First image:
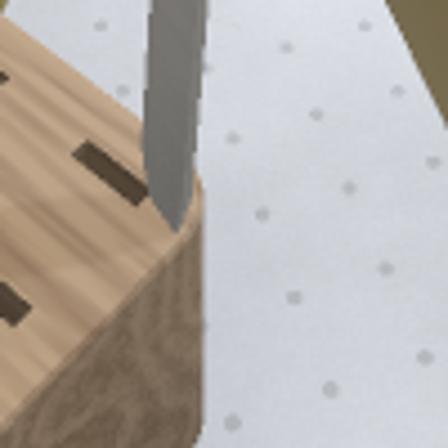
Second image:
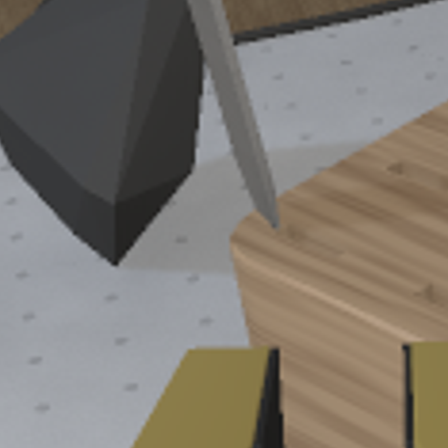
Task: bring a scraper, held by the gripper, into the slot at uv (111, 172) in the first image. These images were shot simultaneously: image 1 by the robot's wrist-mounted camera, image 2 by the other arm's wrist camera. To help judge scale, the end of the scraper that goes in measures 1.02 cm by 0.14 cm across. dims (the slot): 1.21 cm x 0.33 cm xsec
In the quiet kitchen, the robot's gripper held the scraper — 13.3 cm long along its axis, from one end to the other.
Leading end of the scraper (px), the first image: (163, 212)
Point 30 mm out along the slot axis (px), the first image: (102, 20)
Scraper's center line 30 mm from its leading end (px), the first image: (175, 43)
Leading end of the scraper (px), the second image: (268, 218)
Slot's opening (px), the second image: (312, 240)
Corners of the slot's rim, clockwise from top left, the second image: (274, 232), (292, 222), (351, 248), (333, 259)
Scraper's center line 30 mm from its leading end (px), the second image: (212, 29)
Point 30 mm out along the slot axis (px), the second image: (277, 37)
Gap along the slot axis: 0 mm
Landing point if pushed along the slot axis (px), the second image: (268, 220)
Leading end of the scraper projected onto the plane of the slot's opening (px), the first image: (163, 214)
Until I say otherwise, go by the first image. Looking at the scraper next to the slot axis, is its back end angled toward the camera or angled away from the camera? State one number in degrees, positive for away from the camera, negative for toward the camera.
+5
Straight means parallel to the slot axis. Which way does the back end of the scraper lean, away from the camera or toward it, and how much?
Away from the camera, 5 degrees.
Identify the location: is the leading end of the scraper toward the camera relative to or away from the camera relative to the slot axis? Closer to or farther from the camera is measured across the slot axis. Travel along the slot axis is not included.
Toward
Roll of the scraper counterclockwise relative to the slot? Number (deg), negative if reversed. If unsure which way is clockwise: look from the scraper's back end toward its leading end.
-17
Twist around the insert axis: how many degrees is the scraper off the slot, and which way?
17°, clockwise
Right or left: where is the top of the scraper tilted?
right
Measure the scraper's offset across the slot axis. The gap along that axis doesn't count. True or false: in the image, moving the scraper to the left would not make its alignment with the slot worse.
True
